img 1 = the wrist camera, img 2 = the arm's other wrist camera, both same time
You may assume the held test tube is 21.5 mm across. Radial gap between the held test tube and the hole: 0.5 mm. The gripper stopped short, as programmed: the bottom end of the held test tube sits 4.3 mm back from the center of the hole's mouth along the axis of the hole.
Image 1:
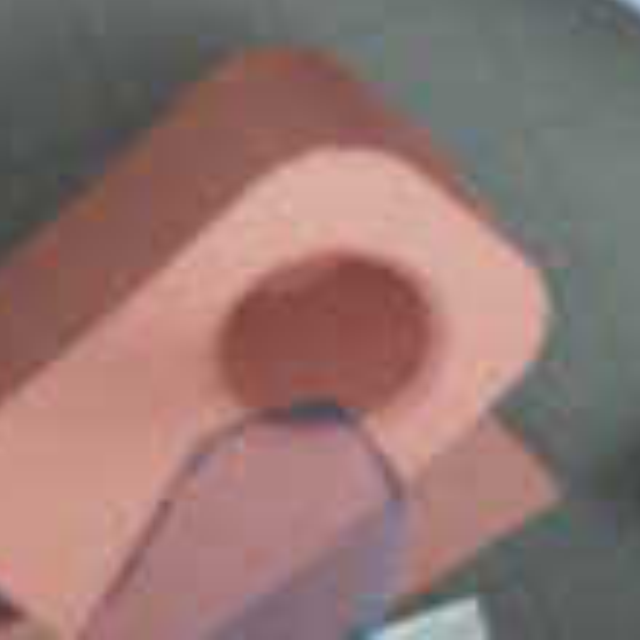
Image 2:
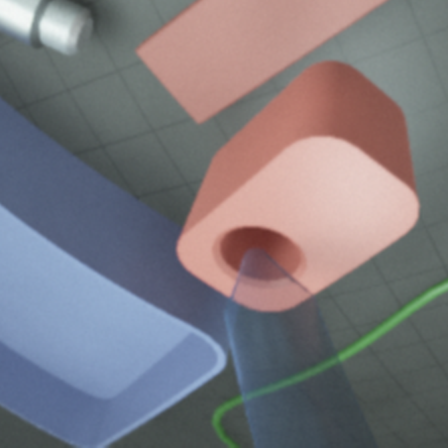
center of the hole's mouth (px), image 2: (258, 259)
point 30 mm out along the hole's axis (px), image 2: (240, 346)
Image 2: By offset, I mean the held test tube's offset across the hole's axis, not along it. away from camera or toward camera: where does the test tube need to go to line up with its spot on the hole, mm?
away from camera, 5.9 mm
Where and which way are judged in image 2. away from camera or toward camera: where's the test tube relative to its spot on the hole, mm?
toward camera, 5.9 mm
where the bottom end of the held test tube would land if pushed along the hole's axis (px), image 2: (257, 244)
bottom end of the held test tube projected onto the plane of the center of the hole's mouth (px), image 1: (321, 399)
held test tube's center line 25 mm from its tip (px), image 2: (276, 329)
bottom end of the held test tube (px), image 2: (255, 255)
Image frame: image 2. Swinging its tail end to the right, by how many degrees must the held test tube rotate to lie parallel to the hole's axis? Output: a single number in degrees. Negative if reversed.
-19
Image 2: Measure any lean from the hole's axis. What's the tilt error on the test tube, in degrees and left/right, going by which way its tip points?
19° left
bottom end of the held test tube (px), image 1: (328, 418)
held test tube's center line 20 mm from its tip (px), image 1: (288, 513)
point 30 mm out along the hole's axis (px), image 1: (384, 496)
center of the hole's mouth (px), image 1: (327, 352)
